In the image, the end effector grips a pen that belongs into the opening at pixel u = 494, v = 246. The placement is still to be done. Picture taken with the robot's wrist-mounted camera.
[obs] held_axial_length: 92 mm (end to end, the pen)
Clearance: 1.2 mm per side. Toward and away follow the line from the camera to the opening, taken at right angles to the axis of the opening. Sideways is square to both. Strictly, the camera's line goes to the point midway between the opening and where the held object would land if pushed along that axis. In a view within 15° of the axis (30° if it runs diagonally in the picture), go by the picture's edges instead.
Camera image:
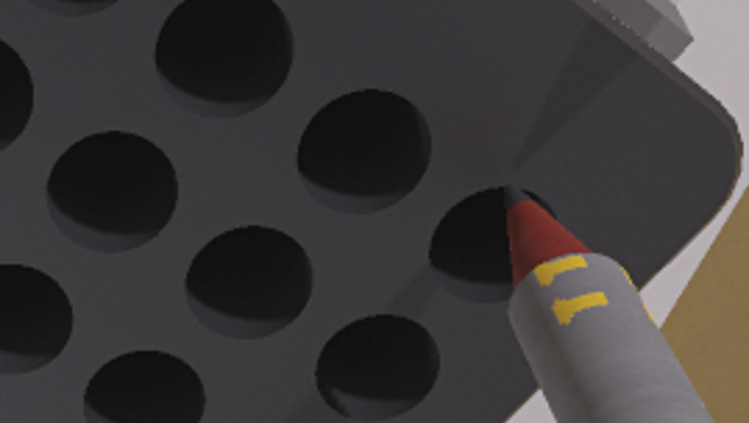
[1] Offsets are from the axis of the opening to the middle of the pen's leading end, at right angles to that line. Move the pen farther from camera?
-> Yes
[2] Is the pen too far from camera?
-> No
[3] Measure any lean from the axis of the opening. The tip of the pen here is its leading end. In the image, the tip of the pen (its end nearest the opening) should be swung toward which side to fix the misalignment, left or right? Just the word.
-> left
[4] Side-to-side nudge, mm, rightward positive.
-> -3.9 mm
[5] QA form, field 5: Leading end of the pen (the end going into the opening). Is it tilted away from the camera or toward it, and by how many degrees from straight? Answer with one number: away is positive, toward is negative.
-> -8°
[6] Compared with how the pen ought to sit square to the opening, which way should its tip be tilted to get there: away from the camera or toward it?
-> Away from the camera
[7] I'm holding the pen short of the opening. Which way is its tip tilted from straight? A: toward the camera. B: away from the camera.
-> A
